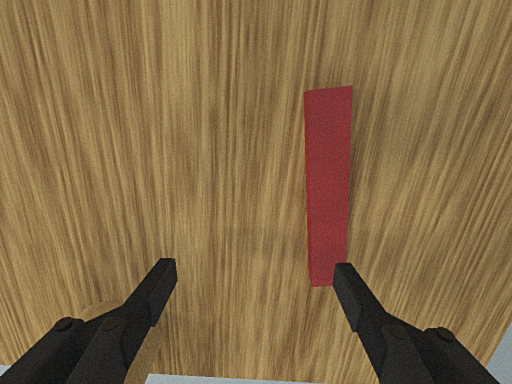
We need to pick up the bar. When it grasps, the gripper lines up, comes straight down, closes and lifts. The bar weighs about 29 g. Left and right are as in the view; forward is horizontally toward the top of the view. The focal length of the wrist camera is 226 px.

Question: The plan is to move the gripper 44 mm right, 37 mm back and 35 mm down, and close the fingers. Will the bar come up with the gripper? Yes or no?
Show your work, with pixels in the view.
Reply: Open fingertips: (263, 282) and (375, 285)
Their height above the table: 7 mm
Way in: clear.
The fingers overlap it by 5 mm from their tips.
Width at the pads: 21 mm
Once gripped, the pads press on it head-on.
Weight: about 29 g
Center of mass: (326, 197), 60 mm horizontally from the middle of where it's gripped
The pads can hold that.
Answer: Yes

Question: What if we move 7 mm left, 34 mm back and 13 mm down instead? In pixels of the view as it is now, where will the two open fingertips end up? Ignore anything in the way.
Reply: (179, 302) and (308, 306)

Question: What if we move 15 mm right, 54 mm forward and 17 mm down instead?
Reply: (206, 155) and (365, 159)
